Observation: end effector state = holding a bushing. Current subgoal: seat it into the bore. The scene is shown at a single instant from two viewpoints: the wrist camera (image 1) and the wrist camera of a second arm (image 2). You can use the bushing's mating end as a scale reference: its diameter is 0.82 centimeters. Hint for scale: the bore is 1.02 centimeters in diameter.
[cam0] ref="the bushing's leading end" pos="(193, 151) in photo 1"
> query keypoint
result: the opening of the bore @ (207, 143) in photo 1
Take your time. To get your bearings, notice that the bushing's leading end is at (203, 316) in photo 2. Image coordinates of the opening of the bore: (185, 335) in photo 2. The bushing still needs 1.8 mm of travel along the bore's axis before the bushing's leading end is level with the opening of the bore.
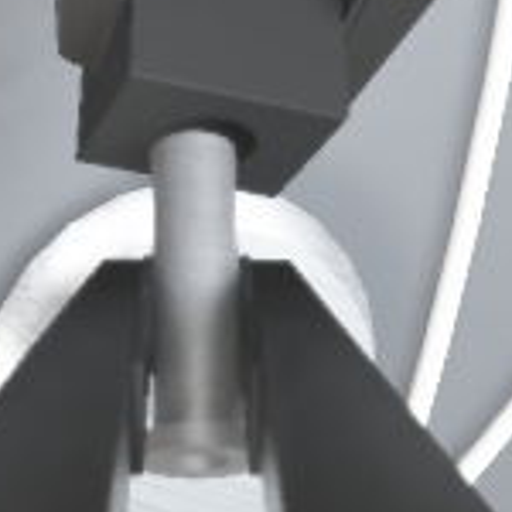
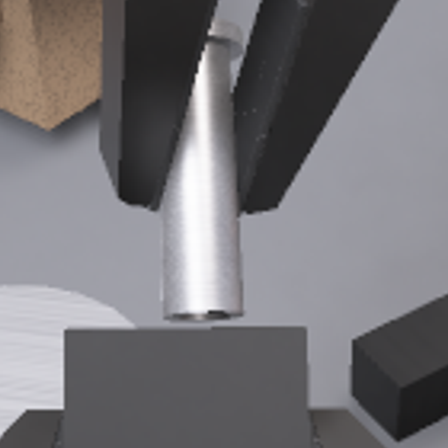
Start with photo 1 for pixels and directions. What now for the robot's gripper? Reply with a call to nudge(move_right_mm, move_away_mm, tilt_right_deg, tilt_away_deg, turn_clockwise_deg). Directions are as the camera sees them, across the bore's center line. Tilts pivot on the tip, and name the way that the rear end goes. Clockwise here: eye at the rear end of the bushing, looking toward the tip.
nudge(1.4, 1.5, -1, -2, 0)
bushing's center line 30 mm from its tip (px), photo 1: (199, 460)
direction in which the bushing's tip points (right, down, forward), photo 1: [-0.01, -0.83, 0.56]
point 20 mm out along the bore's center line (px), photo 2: (184, 143)
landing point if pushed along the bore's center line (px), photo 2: (203, 334)
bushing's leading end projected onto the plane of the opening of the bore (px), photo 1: (193, 136)
